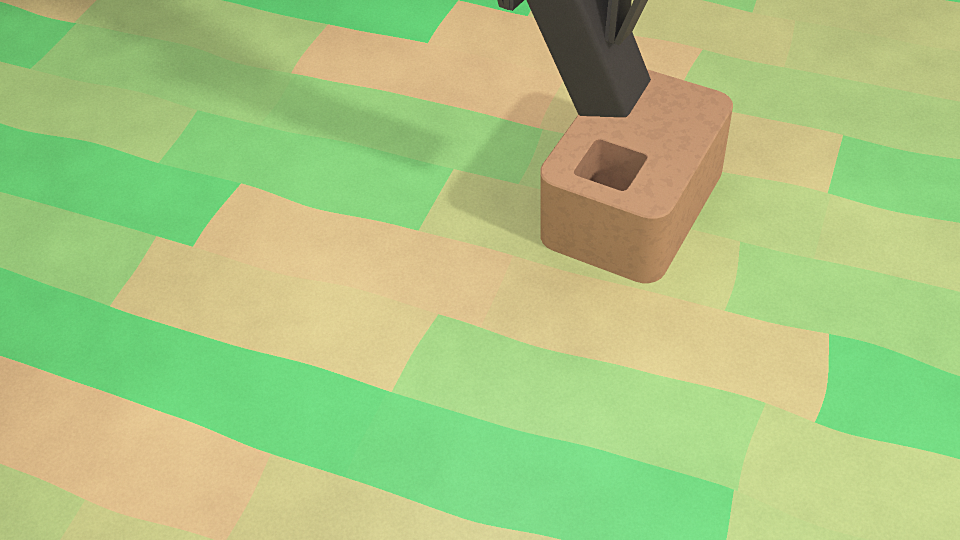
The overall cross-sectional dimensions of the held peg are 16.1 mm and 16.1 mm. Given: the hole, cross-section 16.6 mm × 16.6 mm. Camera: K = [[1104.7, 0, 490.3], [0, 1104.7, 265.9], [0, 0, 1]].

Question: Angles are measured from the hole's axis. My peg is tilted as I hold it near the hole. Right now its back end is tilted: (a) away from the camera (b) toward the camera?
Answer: a
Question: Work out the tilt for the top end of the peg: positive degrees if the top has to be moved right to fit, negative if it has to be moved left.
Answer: +21°
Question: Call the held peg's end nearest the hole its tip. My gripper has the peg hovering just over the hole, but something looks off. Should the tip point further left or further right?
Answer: Further left.
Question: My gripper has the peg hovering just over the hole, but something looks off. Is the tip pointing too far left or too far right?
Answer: Too far right.
